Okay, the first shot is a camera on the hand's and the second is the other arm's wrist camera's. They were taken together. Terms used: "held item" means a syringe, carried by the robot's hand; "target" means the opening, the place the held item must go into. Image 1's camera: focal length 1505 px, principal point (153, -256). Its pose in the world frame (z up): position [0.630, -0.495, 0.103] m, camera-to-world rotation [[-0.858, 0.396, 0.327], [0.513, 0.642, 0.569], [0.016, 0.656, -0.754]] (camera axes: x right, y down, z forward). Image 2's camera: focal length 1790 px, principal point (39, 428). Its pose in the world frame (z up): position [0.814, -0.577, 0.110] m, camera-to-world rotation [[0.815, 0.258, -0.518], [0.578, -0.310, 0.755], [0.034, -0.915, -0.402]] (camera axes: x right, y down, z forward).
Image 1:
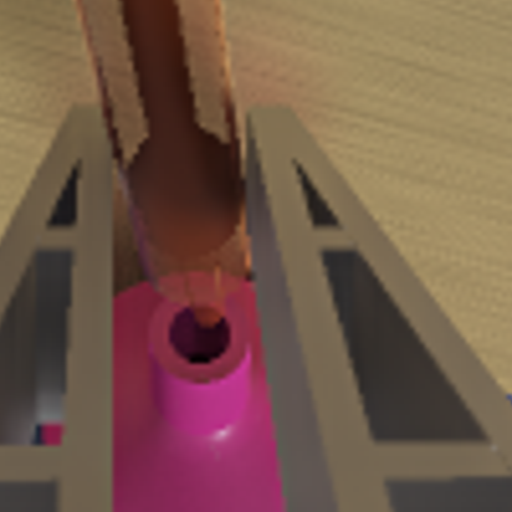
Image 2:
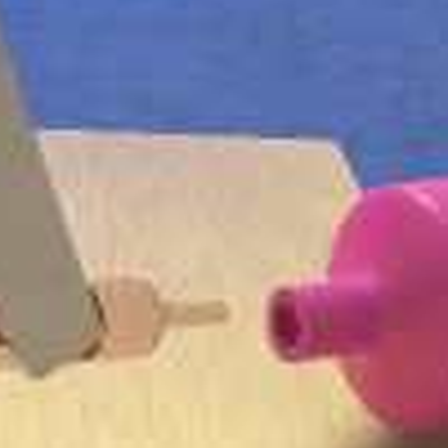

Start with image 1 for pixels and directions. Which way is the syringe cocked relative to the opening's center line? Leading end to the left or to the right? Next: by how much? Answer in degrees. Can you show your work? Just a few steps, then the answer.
Leading end at (208, 310)
50 mm back along its center line: (157, 48)
If it were straight, that would be at (210, 1)
The difference has a component of 52.0 px to the left
At about 12.38 px/mm, that's 52.0 / 12.38 = 4.2 mm
Its rear end leans asin(4.2 / 50) = 5° that way, so its leading end points to the right
Answer: right, 5°
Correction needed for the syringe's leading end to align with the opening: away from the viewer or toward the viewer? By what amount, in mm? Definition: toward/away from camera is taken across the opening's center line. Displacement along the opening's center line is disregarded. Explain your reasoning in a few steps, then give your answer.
Image 1: leading end at (208, 310), opening at (199, 333)
Image 2: leading end at (222, 312), opening at (286, 325)
Let g be the gap along the axis, d the offset away from image 1's camera, and s the offset to the right in image 1
s ≈ 0.9 mm
In image 1 it looks 2.2 mm out along the axis: 0.46 g + 0.89 d - 0.01 s = 2.2
In image 2 it looks 8.7 mm out along the axis: 0.85 g + 0.23 d + 0.47 s = 8.7
Solving: g = 10.5 mm, d = -3.0 mm
Answer: away, 3.0 mm
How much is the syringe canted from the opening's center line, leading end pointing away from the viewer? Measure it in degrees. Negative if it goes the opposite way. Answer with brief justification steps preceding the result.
If it were straight, the syringe would be seen about 28° from end-on
It's seen about 23° from end-on
Its rear end leans 28 - 23 = 5° toward the viewer, so its leading end points away from the viewer
Answer: 5
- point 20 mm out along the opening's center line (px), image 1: (199, 235)
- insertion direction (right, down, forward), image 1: [0.02, 0.75, 0.66]
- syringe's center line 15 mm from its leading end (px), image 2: (134, 318)
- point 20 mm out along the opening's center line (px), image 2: (165, 342)
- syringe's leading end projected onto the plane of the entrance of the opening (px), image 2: (285, 303)
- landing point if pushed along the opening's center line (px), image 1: (208, 360)
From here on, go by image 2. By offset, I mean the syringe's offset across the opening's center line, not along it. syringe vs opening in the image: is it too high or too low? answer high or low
high
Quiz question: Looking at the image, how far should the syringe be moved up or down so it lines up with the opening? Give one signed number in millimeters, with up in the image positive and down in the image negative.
-3.1 mm
